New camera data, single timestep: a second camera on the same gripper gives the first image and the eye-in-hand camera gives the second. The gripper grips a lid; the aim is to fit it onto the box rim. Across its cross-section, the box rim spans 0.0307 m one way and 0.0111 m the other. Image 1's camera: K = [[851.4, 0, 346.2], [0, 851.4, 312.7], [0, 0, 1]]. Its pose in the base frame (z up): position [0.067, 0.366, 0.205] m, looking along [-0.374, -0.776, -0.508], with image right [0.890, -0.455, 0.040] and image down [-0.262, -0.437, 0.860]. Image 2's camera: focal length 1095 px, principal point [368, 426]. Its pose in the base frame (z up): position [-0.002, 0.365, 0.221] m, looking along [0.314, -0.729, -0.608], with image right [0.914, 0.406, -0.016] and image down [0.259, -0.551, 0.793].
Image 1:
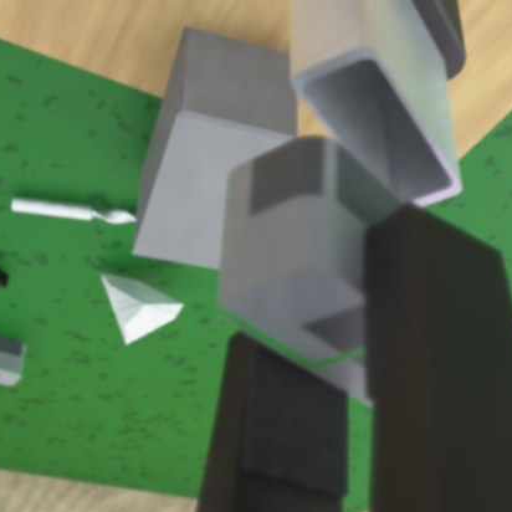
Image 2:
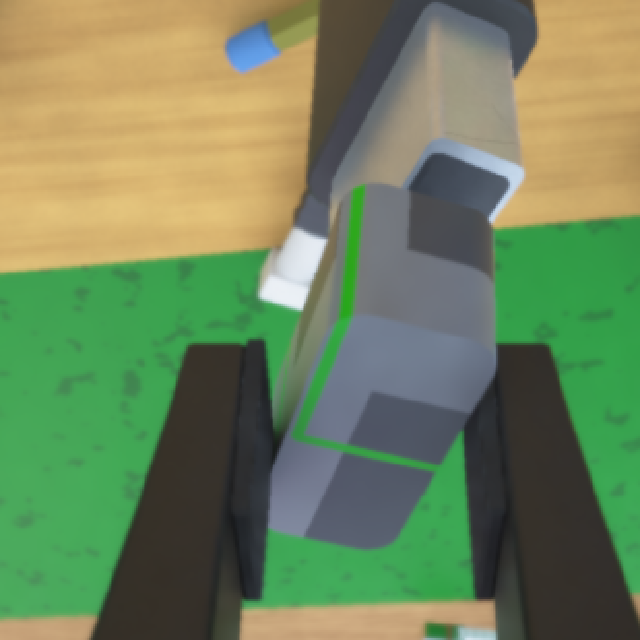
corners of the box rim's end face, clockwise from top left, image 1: [285, 77], [370, 41], [465, 191], [393, 215]
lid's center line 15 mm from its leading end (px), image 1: [355, 333]
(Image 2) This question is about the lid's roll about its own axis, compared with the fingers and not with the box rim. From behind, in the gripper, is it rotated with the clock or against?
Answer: with
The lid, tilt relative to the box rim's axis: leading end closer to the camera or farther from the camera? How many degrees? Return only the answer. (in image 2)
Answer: farther, 1°
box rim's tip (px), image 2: [416, 252]
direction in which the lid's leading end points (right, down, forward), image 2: [0.06, -0.78, 0.62]
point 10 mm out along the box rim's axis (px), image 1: [388, 201]
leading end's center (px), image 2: [374, 318]
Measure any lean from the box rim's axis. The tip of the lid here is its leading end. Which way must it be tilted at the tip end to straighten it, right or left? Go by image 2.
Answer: left
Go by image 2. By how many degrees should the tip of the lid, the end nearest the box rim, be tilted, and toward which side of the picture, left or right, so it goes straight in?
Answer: 2° to the left
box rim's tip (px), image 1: [383, 139]
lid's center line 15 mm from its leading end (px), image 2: [366, 429]
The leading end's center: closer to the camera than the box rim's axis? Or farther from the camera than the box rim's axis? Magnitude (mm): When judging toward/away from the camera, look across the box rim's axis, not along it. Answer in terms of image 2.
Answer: closer, 1.7 mm
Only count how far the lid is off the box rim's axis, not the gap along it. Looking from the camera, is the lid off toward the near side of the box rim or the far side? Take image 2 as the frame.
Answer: Near side
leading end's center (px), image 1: [354, 226]
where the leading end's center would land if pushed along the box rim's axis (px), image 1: [350, 154]
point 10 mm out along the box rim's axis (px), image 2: [417, 317]
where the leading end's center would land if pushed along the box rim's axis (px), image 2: [376, 240]
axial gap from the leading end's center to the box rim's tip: 11.7 mm
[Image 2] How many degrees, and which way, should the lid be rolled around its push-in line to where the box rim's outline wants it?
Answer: 8° clockwise.
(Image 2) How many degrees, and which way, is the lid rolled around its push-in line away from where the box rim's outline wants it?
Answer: 8° counterclockwise.
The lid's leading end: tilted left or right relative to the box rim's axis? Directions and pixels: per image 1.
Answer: right
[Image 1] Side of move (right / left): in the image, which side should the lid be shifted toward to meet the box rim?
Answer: Right
